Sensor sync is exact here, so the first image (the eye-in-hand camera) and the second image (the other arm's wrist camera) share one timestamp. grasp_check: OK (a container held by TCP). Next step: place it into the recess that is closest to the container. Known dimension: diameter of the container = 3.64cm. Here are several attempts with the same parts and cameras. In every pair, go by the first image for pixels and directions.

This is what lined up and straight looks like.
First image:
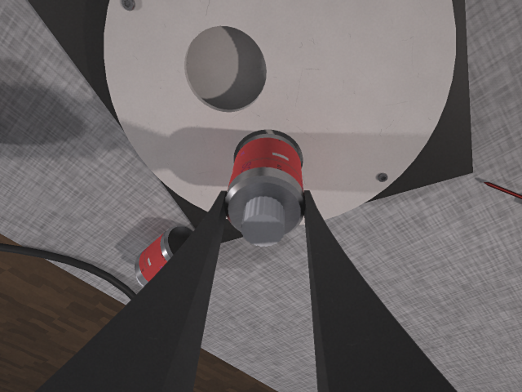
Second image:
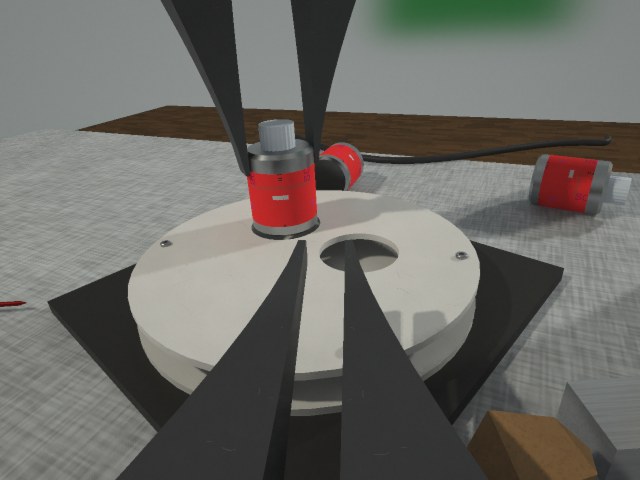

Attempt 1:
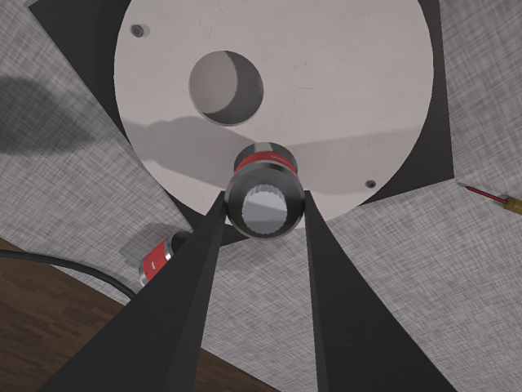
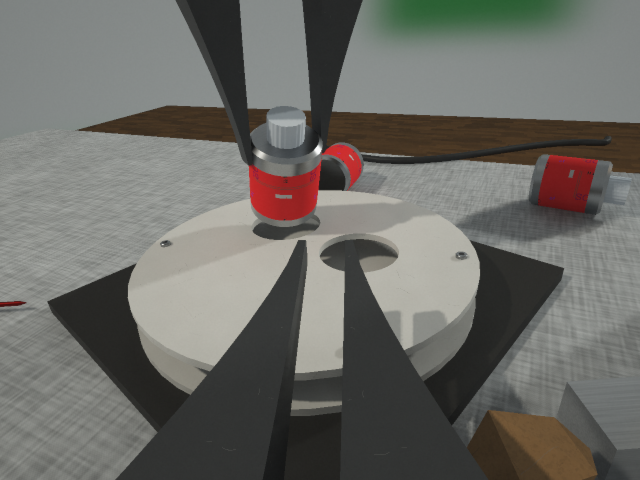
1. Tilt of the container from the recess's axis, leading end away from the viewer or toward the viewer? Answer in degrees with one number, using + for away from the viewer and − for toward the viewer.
21

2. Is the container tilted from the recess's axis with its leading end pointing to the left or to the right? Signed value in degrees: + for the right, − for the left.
0

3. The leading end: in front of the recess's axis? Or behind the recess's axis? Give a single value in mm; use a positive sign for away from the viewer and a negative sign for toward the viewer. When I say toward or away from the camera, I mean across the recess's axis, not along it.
0
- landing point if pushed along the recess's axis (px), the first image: [265, 171]

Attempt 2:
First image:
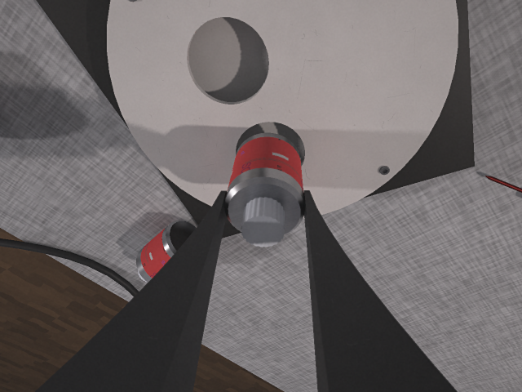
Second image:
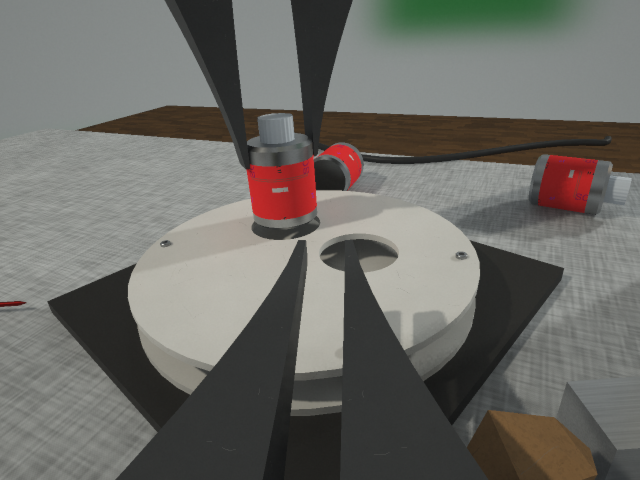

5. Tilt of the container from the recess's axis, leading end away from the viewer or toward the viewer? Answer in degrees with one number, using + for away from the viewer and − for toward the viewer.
-1

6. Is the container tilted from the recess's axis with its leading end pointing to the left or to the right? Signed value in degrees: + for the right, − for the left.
0

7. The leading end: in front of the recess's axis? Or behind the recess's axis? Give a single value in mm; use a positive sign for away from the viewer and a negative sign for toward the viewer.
2
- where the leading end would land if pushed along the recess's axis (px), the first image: [268, 158]

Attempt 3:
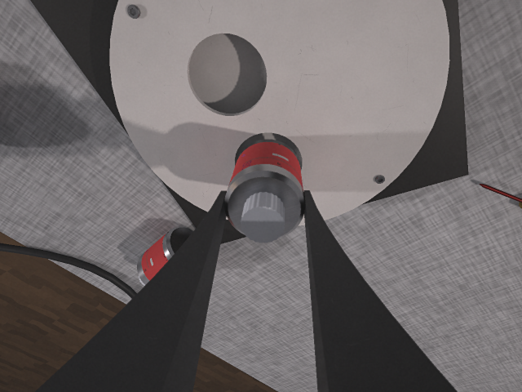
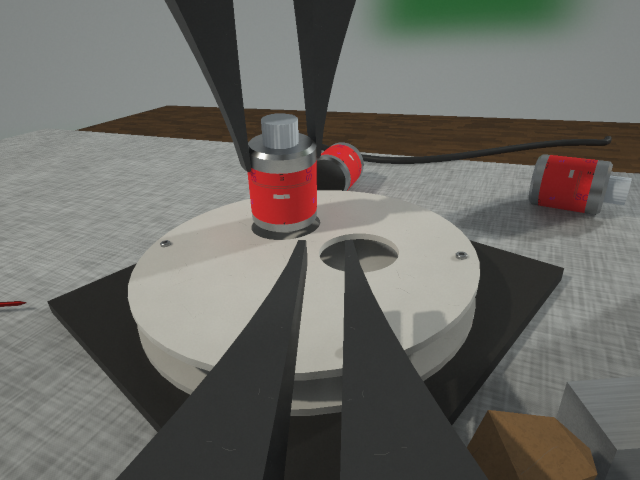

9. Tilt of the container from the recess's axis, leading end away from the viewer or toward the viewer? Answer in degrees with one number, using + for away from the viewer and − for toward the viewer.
7

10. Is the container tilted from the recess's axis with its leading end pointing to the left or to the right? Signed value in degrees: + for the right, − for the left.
1

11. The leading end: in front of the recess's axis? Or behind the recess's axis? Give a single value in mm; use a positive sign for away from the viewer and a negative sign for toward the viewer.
1
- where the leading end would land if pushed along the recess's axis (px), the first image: [268, 165]

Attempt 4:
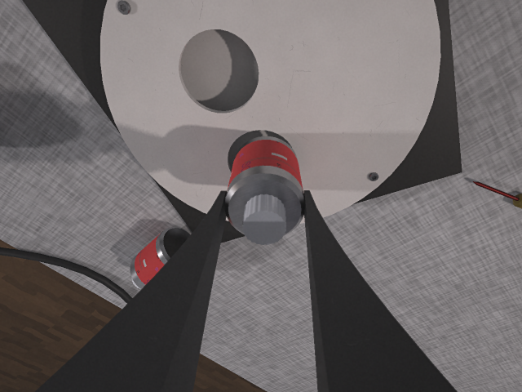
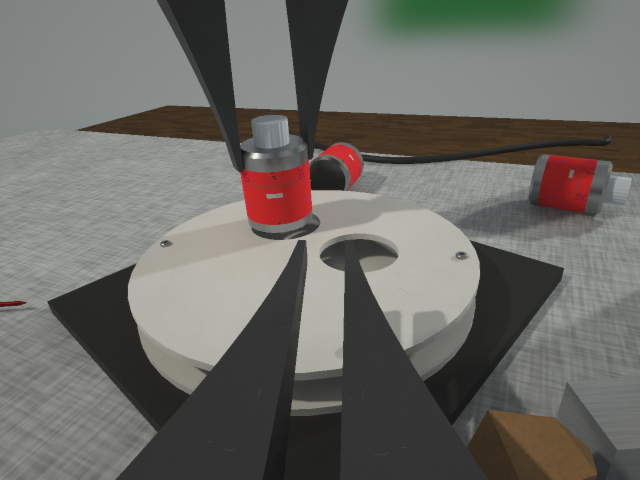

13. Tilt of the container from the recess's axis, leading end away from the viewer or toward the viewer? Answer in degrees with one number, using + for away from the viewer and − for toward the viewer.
2

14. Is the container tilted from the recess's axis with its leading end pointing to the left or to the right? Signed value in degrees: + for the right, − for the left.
-1

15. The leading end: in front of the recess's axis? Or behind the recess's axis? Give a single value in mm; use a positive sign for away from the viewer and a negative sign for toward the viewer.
0
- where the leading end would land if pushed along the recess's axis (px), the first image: [266, 162]
